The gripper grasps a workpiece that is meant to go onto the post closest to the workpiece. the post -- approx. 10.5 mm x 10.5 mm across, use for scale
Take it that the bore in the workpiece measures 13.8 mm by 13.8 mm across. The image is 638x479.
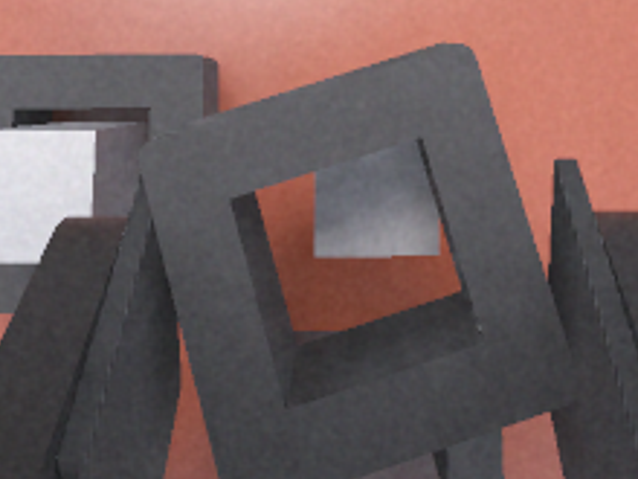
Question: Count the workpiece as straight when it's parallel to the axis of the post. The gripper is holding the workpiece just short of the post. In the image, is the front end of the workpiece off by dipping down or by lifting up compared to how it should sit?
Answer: up

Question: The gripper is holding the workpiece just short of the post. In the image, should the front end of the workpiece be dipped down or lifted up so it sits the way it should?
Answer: down

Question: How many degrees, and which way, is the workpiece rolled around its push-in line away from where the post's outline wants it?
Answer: 16° counterclockwise.

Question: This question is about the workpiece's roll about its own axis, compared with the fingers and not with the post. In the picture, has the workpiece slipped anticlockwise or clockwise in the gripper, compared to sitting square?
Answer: anticlockwise

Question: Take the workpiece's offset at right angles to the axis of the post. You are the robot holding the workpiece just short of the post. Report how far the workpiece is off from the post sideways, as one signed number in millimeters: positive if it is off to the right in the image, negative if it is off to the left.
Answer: -1.9 mm

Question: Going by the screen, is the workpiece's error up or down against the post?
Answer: The error is down on the screen.

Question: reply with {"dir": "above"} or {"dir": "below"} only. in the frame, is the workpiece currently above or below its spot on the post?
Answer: {"dir": "below"}

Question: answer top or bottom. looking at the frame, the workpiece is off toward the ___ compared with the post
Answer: bottom
